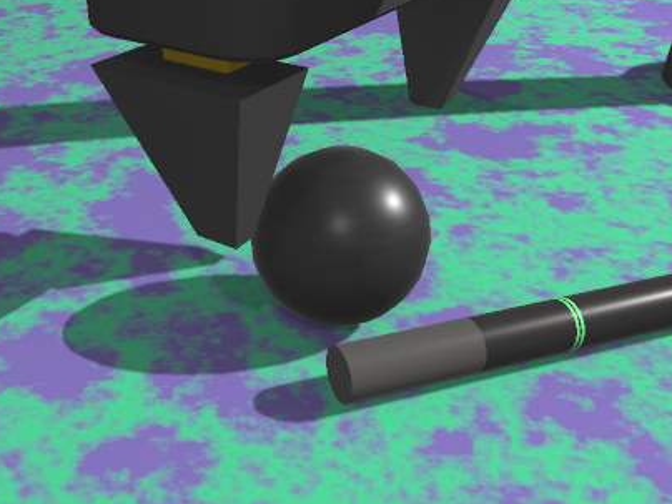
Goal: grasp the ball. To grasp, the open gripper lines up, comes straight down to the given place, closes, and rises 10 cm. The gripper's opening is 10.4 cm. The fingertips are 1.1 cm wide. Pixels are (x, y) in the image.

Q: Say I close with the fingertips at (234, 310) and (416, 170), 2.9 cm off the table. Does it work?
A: Yes
